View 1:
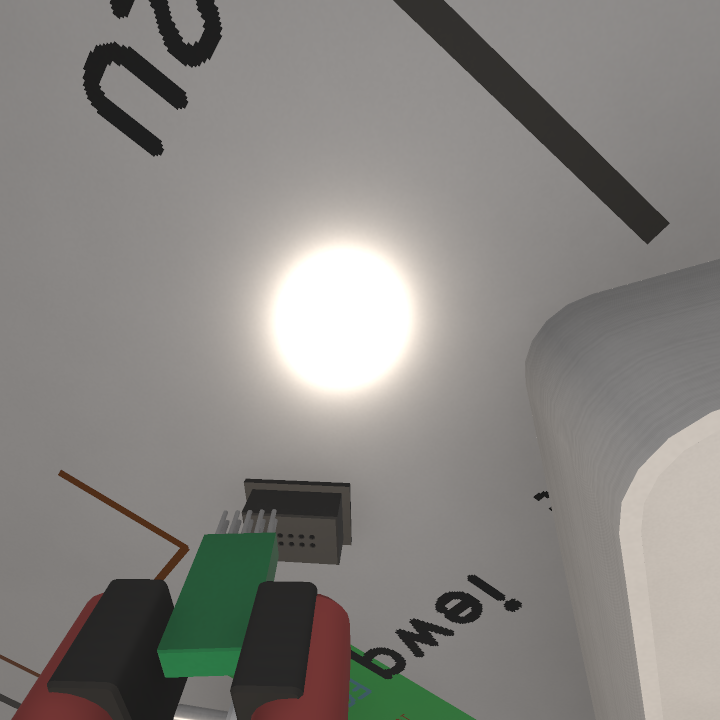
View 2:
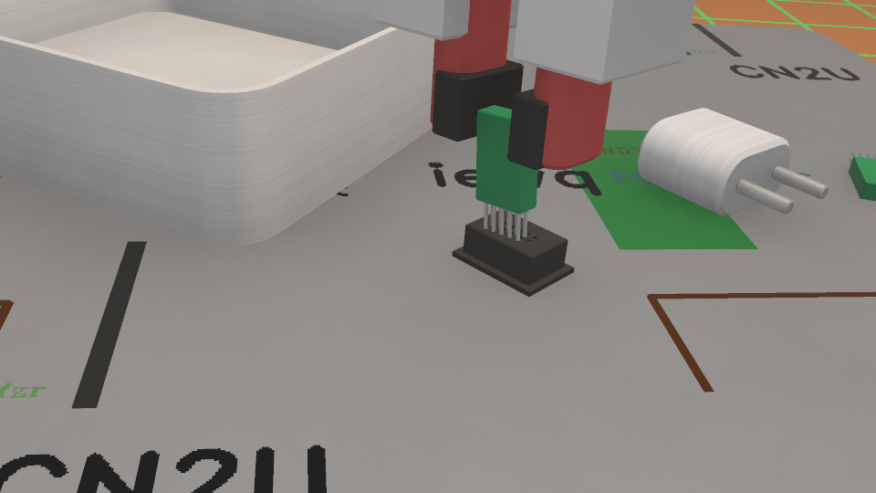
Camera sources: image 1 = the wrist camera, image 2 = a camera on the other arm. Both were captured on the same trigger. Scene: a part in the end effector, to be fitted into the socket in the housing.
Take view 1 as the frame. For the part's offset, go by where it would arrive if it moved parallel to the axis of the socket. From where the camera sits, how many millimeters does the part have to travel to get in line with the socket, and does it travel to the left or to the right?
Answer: 10 mm, to the right
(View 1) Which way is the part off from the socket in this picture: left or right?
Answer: left
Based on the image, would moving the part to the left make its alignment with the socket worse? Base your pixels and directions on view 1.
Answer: Yes
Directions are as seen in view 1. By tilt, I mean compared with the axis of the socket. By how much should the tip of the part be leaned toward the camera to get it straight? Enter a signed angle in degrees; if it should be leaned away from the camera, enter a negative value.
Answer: 2°
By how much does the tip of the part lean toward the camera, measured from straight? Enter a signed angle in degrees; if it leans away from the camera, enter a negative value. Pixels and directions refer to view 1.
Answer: -2°
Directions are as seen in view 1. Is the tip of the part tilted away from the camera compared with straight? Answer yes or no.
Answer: yes
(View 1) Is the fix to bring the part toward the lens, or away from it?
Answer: Away from the lens, 10 mm.
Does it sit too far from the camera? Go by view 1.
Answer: No.
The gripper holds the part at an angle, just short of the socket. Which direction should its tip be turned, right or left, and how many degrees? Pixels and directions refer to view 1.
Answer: Right, 6 degrees
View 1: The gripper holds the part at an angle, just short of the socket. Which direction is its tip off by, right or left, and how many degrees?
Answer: Left, 6 degrees
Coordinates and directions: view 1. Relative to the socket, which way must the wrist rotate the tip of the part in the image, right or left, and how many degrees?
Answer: Right, 6 degrees
